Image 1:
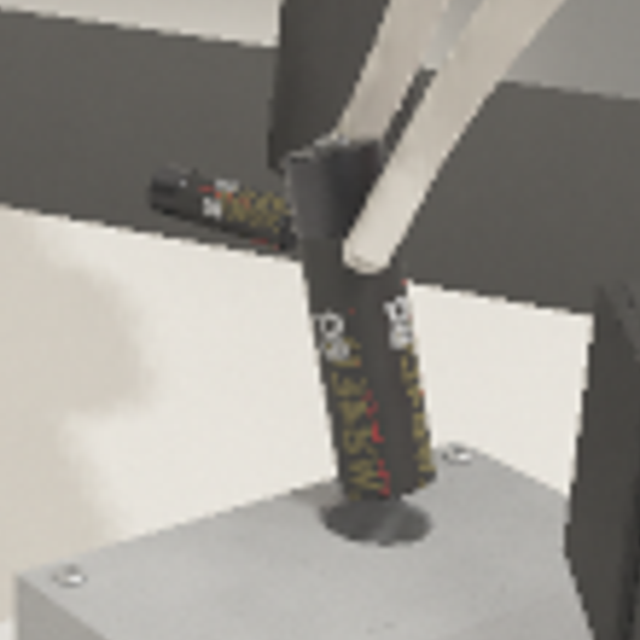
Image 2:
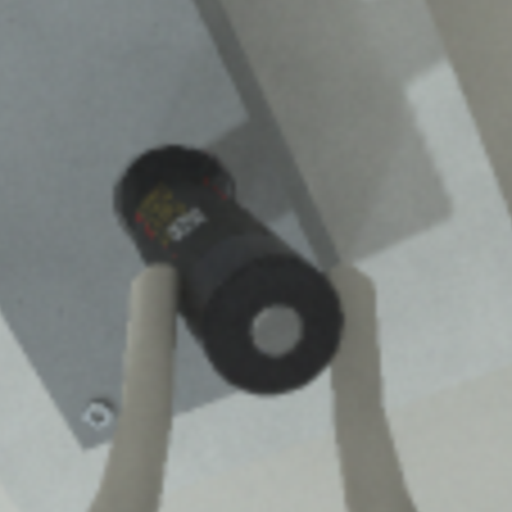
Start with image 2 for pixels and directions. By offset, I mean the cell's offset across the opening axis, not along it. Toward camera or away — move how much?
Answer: 1.9 mm toward the camera.
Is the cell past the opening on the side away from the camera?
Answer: Yes
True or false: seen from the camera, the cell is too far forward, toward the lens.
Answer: False
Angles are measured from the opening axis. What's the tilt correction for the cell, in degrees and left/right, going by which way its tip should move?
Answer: 11° right
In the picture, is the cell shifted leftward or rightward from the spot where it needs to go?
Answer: It's shifted rightward.
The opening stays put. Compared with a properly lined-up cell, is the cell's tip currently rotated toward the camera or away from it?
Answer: The tip is rotated 14° away from the camera.
